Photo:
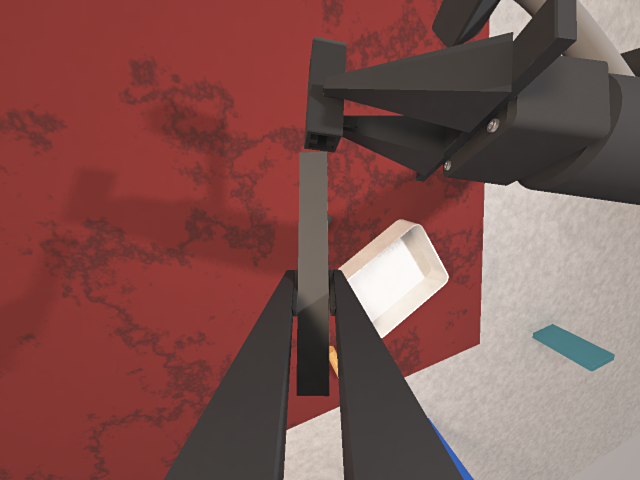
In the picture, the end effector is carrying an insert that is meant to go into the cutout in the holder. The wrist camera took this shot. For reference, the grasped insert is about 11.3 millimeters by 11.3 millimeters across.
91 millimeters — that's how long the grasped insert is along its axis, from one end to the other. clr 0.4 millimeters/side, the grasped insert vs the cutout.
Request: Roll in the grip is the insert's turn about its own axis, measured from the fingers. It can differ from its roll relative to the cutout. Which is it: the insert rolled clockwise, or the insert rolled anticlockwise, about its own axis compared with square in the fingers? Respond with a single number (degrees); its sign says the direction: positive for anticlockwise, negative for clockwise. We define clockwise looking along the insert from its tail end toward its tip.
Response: 4

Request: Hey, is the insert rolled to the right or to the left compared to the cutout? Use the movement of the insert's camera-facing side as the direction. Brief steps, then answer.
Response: Across its tip, its midline runs from (301, 159) to (327, 158)
Matched to the cutout, that would run from (301, 157) to (326, 159)
So it's rolled about 12° to the left
=> left

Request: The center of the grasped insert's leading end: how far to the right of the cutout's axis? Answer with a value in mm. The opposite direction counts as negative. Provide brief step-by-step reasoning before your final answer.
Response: Tip at (314, 158), cutout at (322, 142)
Gap along the axis ≈ 11.4 mm
Pushed straight in, it lands at (315, 134)
Its miss has a component of 6.9 px to the left
Scale that way ≈ 2.18 px/mm
Offset = 6.9 / 2.18 = 3.2 mm
=> -3.2

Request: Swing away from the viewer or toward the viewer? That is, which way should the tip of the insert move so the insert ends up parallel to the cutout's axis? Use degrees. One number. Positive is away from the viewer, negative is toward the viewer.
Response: -4

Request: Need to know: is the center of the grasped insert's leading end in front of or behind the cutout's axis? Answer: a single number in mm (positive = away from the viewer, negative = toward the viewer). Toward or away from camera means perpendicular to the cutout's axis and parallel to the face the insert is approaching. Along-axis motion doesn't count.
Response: -6.2

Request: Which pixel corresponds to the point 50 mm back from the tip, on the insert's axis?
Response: (314, 273)

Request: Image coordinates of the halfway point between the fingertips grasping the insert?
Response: (314, 273)

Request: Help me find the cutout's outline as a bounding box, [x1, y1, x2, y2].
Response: [308, 133, 336, 150]

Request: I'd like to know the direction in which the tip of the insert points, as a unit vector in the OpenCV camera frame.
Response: [0.00, -0.98, 0.20]

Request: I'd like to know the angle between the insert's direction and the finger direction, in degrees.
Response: 36°

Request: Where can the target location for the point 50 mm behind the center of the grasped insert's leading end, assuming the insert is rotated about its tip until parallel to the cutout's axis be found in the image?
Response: (307, 273)
